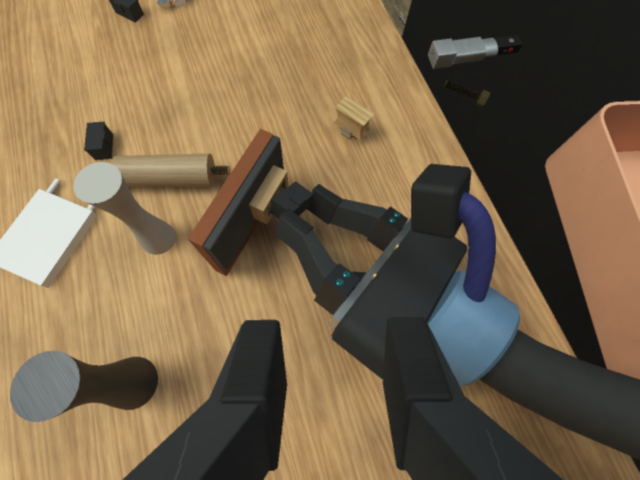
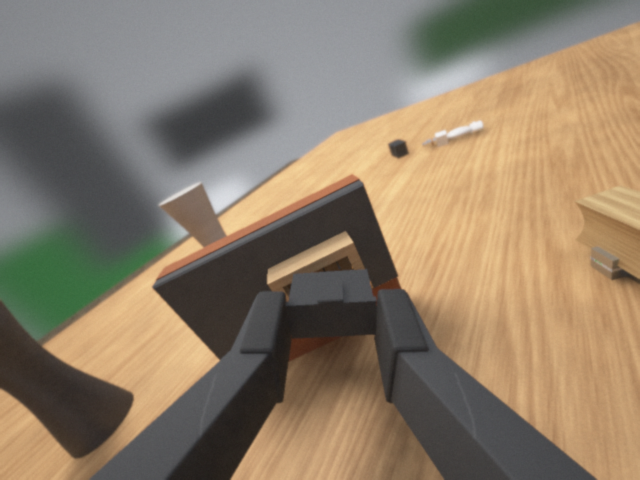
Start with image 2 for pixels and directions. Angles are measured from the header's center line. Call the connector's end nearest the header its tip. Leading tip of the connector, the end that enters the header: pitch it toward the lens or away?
Away
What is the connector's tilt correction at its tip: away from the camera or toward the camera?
The tip needs 2.3° away from the camera.
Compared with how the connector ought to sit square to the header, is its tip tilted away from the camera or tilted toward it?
Toward it
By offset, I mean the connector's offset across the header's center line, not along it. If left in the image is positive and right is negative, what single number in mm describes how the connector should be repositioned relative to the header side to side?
+3 mm
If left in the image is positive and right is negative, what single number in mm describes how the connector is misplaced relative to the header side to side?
-3 mm
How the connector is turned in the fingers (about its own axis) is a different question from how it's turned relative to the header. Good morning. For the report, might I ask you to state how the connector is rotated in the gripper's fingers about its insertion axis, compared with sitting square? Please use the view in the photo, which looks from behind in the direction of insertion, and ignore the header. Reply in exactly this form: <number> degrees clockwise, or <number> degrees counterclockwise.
3.0 degrees counterclockwise
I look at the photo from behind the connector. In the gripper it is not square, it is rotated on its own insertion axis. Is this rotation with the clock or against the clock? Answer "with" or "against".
against
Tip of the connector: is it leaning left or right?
Right.
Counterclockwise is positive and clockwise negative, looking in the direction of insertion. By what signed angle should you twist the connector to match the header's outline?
+18.8°
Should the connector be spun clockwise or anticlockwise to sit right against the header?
anticlockwise
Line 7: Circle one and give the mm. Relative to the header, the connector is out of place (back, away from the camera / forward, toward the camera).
Forward, toward the camera, 1 mm
